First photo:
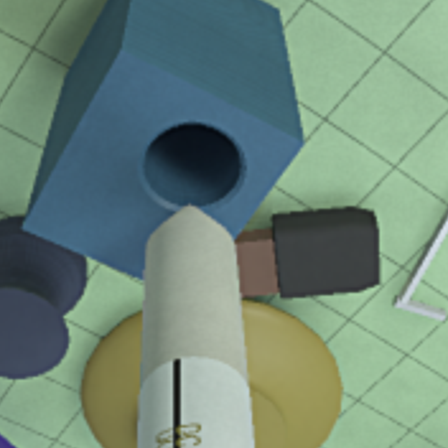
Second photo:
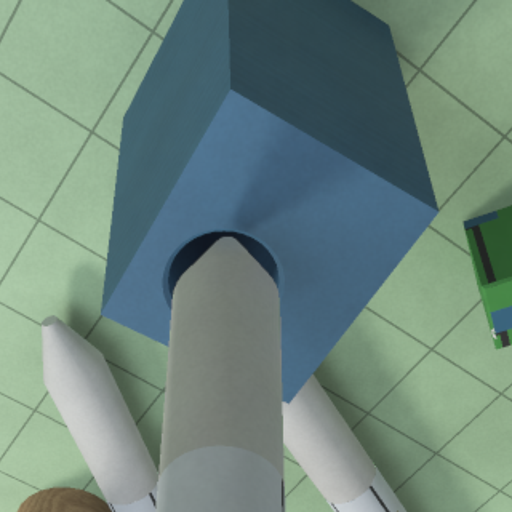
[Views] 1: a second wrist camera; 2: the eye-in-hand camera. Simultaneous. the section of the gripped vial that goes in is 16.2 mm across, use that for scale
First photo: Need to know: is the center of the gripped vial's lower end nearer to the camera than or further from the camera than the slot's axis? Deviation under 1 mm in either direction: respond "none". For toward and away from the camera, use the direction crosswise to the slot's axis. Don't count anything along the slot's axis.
further
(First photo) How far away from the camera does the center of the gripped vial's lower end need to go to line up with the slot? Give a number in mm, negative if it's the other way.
-9
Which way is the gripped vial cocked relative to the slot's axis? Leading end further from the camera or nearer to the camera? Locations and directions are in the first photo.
further
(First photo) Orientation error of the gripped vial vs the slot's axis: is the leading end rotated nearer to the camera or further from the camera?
further
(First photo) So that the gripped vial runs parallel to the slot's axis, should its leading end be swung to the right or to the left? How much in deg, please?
1° right
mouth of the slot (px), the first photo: (192, 168)
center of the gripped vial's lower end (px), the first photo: (189, 214)
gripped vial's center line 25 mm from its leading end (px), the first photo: (191, 287)
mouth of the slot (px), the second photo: (223, 284)
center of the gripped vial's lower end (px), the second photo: (227, 247)
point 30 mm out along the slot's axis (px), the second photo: (225, 397)
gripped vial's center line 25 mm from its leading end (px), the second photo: (224, 347)
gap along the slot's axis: 3 mm
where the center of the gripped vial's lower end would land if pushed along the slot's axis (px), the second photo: (227, 238)
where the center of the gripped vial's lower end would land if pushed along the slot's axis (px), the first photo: (189, 206)
